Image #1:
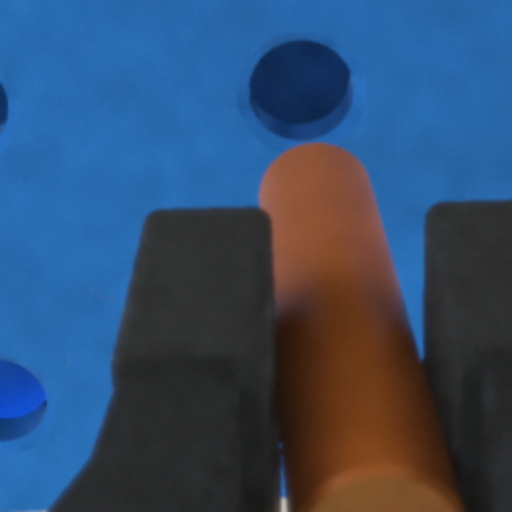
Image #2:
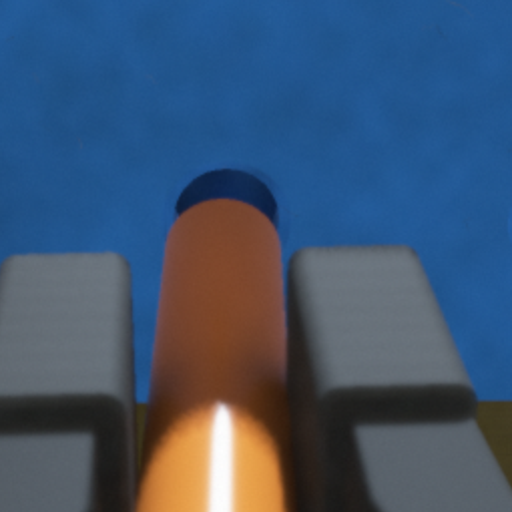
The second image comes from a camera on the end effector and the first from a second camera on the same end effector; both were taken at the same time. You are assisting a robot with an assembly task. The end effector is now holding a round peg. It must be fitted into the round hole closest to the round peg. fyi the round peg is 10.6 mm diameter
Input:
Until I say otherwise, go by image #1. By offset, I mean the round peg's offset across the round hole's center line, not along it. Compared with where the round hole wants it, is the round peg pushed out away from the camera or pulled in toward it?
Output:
Pushed out
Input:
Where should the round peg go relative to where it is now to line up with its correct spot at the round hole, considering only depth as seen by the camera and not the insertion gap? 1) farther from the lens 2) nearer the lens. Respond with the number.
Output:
2
